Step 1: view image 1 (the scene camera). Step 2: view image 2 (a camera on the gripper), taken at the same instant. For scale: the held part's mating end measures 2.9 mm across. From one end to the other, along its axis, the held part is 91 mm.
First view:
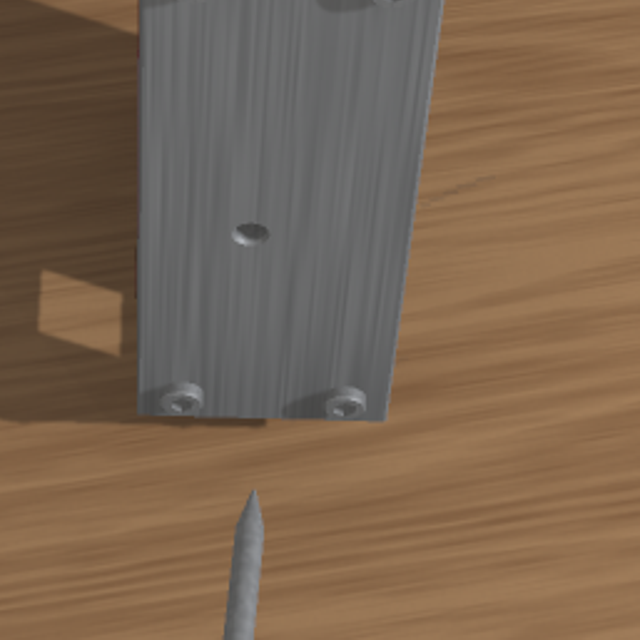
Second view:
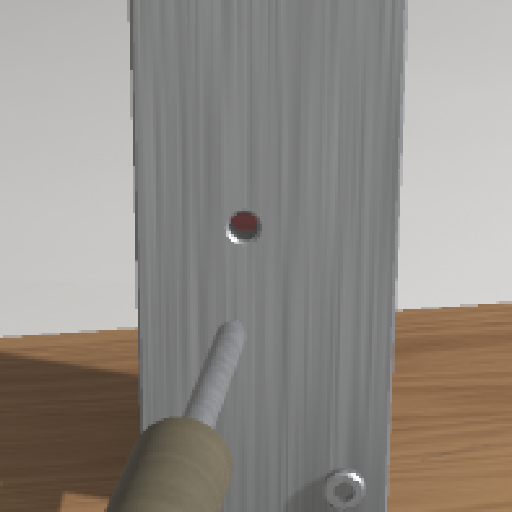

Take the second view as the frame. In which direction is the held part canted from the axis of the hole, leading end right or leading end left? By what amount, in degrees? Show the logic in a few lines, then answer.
Leading end at (236, 320)
30 mm back along its center line: (191, 439)
If it were straight, that would be at (228, 449)
The difference has a component of 37.9 px left
At about 11.72 px/mm, that's 37.9 / 11.72 = 3.2 mm
Its tail end leans asin(3.2 / 30) = 6° that way, so its leading end points right
So: right, 6°

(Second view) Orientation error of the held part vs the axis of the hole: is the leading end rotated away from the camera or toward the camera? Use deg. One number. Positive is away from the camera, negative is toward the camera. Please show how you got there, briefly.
Leading end at (236, 320)
30 mm back along its center line: (191, 439)
If it were straight, that would be at (228, 449)
The difference has a component of 7.0 px toward the camera
At about 10.6 px/mm, that's 7.0 / 10.6 = 0.7 mm
Its tail end leans asin(0.7 / 30) = 1° that way, so its leading end points away from the camera
So: 1

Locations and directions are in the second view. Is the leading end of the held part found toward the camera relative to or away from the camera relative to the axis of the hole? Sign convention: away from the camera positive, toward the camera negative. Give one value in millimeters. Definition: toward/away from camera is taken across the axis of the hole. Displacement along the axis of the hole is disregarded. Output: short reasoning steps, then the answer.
The second view: leading end at (236, 320), hole at (243, 227)
The first view: leading end at (254, 490), hole at (250, 234)
Let g be the gap along the axis, d the offset away from the second view's camera, and s the offset to the right in the second view
s ≈ -0.1 mm
In the second view it looks 9.2 mm out along the axis: 0.32 g + 0.95 d = 9.2
In the first view it looks 25.6 mm out along the axis: 0.82 g + 0.57 d + 0.06 s = 25.6
Solving: g = 32.0 mm, d = -1.1 mm
So: -1.1
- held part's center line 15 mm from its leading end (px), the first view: (239, 626)
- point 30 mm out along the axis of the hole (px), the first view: (253, 478)
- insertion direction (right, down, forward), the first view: [0.04, -0.69, 0.72]
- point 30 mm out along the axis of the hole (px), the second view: (237, 323)
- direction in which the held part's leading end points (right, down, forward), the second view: [0.13, -0.43, 0.89]
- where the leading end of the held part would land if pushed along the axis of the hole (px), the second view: (243, 218)
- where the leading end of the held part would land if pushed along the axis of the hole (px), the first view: (250, 229)

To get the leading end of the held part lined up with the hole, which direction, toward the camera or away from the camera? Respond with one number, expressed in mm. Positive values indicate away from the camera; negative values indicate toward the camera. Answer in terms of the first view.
1.0

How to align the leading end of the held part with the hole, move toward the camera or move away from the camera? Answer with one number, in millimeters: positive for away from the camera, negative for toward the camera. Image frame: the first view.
1.0
